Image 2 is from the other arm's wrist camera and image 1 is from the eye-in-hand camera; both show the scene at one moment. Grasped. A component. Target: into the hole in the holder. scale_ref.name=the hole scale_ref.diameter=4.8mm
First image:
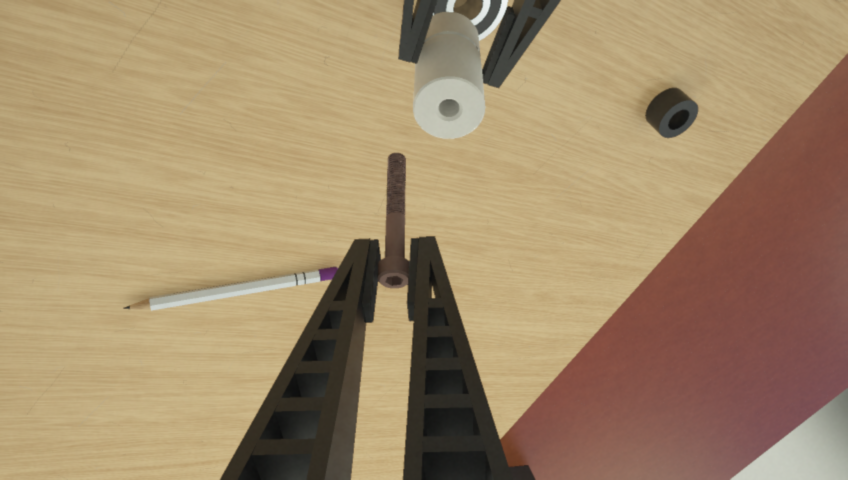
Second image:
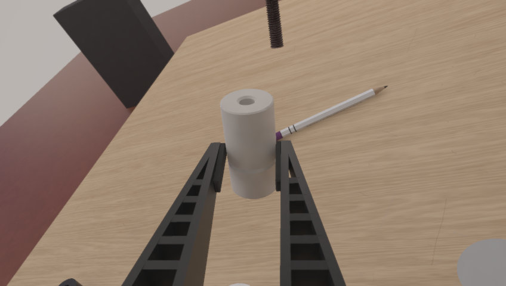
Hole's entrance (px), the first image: (449, 109)
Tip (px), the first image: (396, 158)
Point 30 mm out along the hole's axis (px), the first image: (450, 195)
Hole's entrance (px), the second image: (246, 100)
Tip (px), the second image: (277, 46)
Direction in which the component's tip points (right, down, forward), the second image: [0.14, 0.90, 0.41]
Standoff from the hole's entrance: 13.7 mm
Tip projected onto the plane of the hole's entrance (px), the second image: (279, 89)
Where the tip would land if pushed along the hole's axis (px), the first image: (399, 122)
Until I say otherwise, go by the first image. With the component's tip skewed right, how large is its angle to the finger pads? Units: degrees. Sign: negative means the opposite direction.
-1
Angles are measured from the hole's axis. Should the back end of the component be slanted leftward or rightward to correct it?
It should be slanted leftward.
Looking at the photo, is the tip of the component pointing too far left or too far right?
It's pointing too far left.
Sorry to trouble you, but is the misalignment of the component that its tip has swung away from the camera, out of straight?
No
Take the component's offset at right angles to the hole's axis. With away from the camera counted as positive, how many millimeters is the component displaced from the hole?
3.8 mm
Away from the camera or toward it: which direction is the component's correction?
Toward the camera.
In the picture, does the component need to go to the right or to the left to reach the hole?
It needs to go to the right.
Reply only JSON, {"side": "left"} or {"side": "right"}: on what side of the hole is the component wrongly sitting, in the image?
{"side": "left"}
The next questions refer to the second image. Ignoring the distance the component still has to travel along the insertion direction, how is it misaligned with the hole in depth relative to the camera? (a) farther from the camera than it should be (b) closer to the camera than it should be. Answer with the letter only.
a
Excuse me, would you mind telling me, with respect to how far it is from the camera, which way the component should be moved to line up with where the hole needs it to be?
Nearer the camera
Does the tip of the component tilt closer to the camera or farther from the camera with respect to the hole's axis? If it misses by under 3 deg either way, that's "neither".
Closer
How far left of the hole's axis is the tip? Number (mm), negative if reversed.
-10.1
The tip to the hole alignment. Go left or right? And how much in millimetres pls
10.1 mm left
